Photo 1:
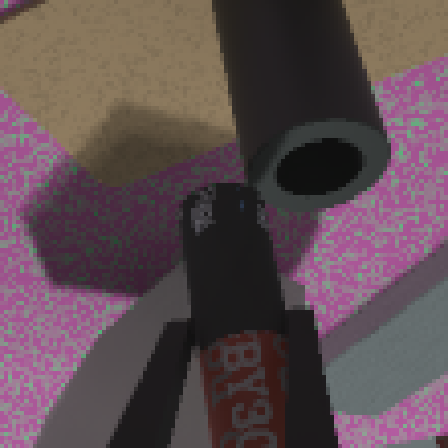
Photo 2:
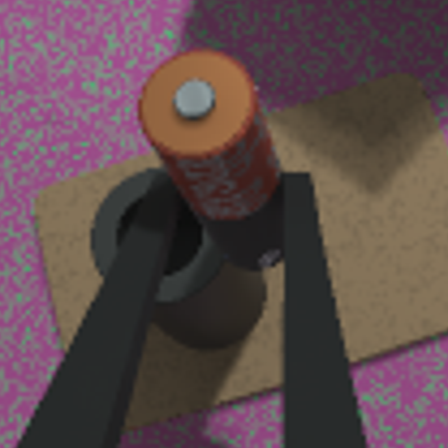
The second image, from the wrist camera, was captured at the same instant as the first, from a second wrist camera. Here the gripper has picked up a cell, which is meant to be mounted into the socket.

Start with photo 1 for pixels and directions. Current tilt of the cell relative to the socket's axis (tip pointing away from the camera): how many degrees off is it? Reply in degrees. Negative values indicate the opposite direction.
0

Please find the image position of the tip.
(220, 207)

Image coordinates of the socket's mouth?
(319, 168)

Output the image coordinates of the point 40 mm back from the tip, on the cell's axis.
(260, 434)

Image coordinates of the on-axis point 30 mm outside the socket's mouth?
(359, 324)

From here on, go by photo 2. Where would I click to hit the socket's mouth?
(159, 233)

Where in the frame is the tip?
(256, 229)

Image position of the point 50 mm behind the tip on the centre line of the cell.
(195, 102)

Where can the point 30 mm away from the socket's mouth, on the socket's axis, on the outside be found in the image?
(110, 172)

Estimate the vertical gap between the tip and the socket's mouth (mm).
4.6 mm

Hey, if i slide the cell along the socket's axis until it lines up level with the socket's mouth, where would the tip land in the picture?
(260, 237)

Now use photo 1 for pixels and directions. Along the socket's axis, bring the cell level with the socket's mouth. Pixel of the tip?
(217, 185)
